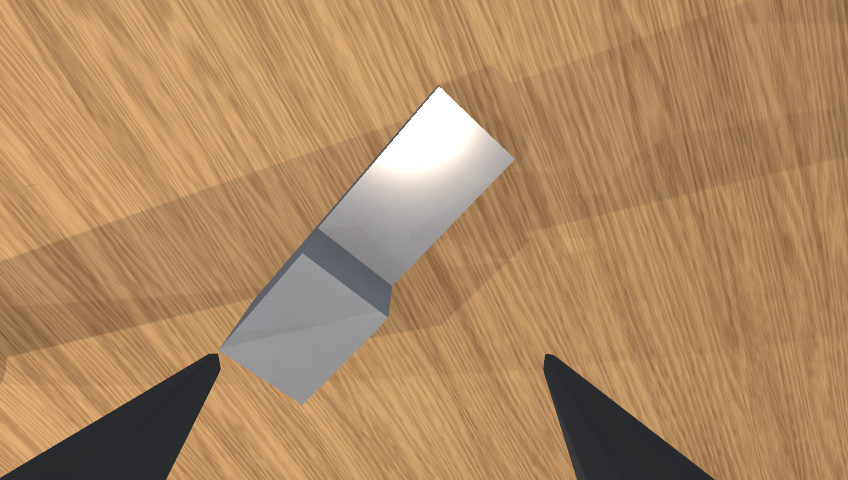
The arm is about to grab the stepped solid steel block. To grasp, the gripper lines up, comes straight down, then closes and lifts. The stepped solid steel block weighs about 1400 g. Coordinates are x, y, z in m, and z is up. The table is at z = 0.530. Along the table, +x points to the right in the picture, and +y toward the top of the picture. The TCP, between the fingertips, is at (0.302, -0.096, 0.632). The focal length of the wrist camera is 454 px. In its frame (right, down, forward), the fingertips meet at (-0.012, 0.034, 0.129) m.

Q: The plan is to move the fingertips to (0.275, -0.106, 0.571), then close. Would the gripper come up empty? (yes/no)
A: yes
